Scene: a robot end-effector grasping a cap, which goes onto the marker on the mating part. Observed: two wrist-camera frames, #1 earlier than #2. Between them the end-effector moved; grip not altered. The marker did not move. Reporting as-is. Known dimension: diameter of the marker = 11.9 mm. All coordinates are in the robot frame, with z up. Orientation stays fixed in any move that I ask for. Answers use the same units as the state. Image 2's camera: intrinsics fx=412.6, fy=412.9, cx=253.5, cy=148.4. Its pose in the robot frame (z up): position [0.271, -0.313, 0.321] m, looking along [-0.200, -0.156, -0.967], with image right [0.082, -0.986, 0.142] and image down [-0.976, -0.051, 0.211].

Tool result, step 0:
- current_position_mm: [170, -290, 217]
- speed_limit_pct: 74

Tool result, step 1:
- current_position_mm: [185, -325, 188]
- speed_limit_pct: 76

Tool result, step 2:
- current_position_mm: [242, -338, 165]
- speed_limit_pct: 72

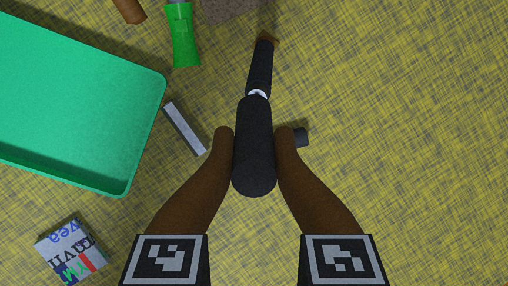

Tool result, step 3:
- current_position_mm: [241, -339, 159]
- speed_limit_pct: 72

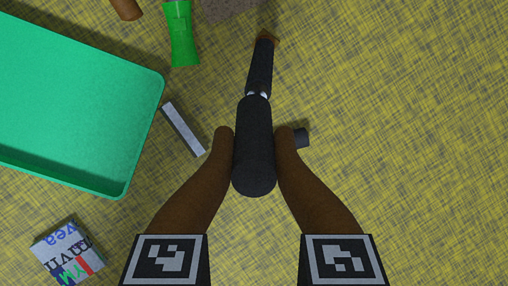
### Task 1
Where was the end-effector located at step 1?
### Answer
[185, -325, 188]
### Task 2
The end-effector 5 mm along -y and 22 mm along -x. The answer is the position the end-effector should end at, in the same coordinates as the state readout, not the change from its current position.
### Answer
[219, -344, 159]
